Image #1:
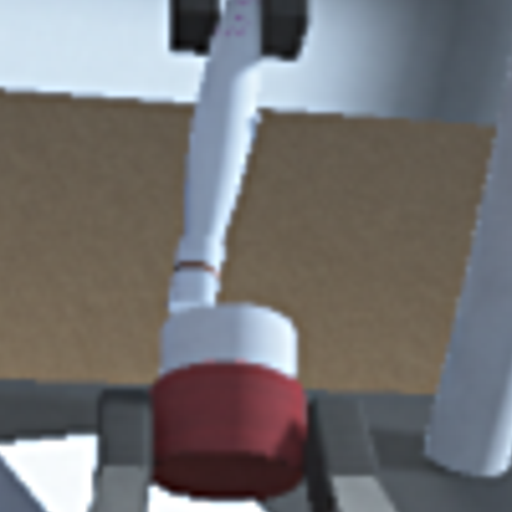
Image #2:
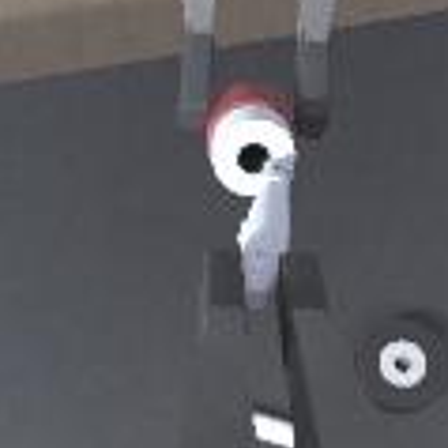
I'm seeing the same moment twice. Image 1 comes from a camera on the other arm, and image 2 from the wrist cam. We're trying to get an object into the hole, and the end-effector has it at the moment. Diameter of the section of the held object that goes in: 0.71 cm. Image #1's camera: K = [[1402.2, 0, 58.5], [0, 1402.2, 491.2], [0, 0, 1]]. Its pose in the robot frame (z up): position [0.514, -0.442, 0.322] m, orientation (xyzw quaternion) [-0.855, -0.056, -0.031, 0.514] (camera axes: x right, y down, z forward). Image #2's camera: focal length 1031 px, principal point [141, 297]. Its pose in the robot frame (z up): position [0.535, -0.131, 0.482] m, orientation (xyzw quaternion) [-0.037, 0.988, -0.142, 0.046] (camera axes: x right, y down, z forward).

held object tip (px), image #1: [189, 311]
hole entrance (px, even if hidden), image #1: [226, 333]
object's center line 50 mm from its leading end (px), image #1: [235, 47]
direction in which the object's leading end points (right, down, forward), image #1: [-0.19, 0.93, -0.32]
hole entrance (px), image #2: [253, 158]
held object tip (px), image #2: [277, 170]
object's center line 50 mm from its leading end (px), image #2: [260, 267]
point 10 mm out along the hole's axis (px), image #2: [255, 174]
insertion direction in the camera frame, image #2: [0.05, -0.51, 0.86]
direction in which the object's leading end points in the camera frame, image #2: [0.18, -0.50, 0.85]
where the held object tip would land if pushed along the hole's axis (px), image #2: [276, 164]
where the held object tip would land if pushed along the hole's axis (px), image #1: [189, 334]
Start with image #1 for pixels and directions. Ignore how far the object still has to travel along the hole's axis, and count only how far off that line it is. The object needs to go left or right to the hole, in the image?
Right
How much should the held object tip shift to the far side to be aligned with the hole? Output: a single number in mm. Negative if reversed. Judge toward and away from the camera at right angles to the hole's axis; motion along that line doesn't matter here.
-0.7
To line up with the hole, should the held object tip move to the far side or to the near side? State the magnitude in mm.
near side, 0.7 mm
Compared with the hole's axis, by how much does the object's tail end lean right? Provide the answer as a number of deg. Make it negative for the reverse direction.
8
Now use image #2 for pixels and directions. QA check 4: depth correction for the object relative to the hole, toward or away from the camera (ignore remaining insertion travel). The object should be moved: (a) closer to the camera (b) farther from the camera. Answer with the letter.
a
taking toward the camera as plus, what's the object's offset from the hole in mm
-2.4 mm
